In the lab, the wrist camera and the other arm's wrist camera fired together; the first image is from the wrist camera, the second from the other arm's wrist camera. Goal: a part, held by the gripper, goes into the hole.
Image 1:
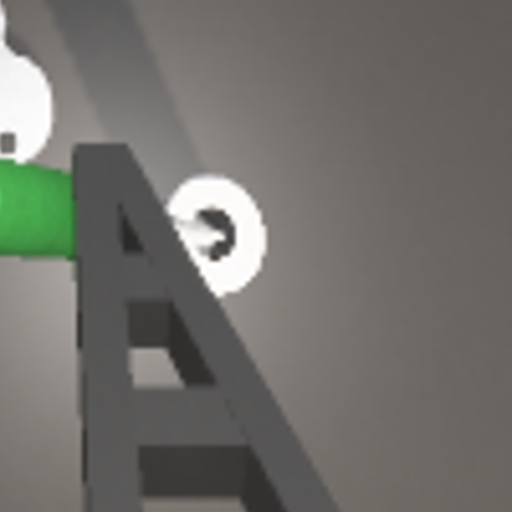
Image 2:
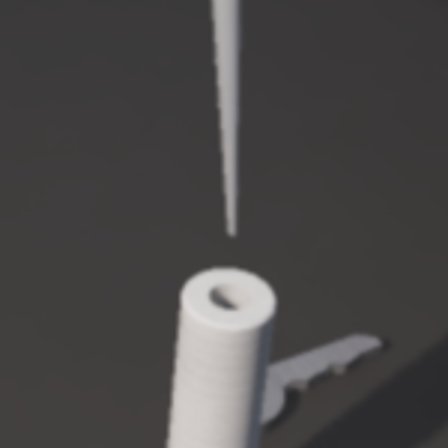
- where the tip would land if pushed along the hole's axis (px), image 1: (213,237)
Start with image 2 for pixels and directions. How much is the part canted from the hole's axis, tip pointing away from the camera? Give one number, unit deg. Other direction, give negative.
-16.3
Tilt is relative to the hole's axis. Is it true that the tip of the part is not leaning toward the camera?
No
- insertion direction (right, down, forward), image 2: [-0.08, 0.90, 0.43]
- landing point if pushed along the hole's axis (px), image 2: (225,297)
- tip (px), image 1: (219,236)
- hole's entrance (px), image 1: (213,232)
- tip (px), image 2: (232,233)
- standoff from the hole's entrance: 11 mm
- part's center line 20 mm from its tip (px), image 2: (229,96)
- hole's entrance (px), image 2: (229,296)
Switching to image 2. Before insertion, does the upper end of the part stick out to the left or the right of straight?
left
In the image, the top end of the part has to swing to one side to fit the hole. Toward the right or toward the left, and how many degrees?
Toward the right, 7.1°
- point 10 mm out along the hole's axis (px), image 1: (218,231)
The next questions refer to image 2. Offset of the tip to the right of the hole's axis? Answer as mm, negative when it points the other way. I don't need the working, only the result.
-1
